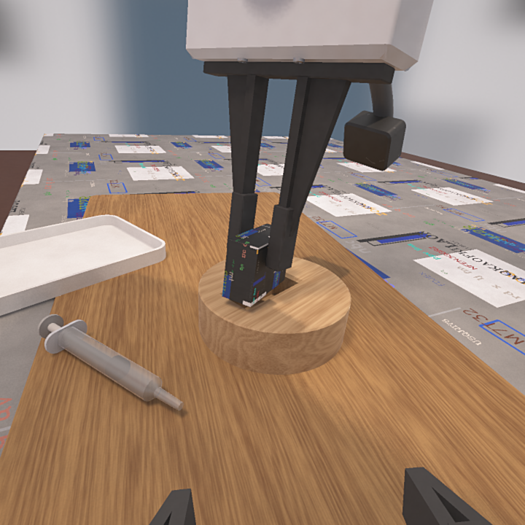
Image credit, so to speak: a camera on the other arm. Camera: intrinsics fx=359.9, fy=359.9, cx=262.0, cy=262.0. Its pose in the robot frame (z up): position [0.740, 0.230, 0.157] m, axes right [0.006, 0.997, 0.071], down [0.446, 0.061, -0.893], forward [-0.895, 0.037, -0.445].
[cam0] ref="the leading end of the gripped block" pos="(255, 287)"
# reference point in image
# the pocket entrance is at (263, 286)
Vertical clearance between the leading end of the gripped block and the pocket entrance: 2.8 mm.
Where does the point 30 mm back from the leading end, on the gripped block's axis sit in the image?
(262, 240)
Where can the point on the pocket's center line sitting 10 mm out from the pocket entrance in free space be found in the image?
(264, 272)
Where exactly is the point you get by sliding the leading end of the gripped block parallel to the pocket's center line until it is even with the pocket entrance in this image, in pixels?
(255, 291)
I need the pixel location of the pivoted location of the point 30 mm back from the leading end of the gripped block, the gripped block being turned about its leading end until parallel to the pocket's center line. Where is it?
(258, 241)
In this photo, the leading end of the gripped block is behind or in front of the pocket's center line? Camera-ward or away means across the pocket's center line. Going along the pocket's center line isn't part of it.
In front
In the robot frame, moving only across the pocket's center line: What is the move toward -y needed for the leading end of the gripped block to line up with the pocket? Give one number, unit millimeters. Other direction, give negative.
-5.0
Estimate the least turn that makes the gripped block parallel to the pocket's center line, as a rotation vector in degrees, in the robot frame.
[4, 5, 0]
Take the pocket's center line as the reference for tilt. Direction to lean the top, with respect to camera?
Toward the camera.
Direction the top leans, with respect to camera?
Away from the camera.
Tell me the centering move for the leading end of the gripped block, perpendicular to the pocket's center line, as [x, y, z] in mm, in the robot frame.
[-6.3, 5.0, 0.0]
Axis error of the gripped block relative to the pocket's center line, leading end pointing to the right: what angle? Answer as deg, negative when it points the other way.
-3
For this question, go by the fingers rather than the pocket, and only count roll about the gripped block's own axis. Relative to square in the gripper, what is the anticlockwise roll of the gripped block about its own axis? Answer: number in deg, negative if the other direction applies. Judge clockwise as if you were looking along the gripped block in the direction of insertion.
15
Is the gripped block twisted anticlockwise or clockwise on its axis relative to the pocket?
Anticlockwise
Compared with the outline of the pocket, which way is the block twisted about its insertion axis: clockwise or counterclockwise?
It's twisted counterclockwise.
